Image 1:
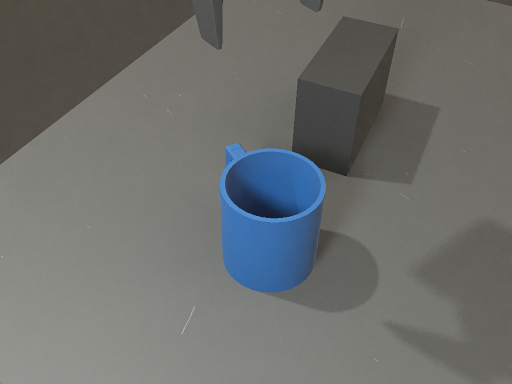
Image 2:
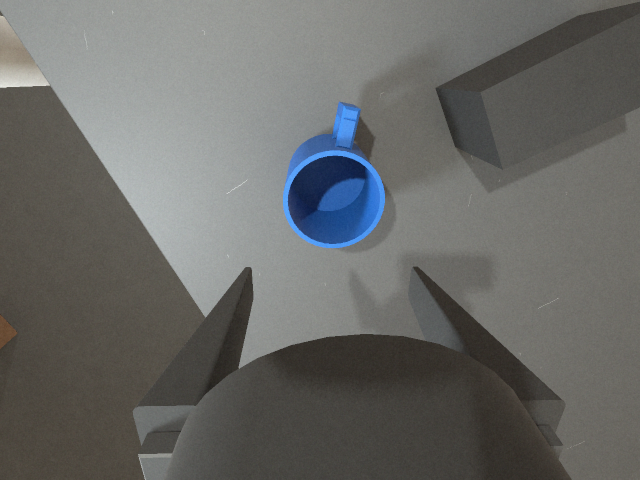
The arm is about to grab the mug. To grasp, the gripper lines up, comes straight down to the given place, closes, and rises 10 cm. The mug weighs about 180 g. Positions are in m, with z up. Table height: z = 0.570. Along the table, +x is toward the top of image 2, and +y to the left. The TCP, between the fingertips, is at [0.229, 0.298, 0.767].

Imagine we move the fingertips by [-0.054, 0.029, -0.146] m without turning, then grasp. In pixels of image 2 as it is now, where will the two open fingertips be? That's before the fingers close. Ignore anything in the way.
[246, 249] and [324, 249]

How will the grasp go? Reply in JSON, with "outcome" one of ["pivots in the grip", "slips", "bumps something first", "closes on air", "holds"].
{"outcome": "closes on air"}

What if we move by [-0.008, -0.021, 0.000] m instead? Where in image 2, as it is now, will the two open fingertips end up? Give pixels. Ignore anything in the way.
[303, 296] and [456, 296]

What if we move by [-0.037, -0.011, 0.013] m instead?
[281, 374] and [434, 372]
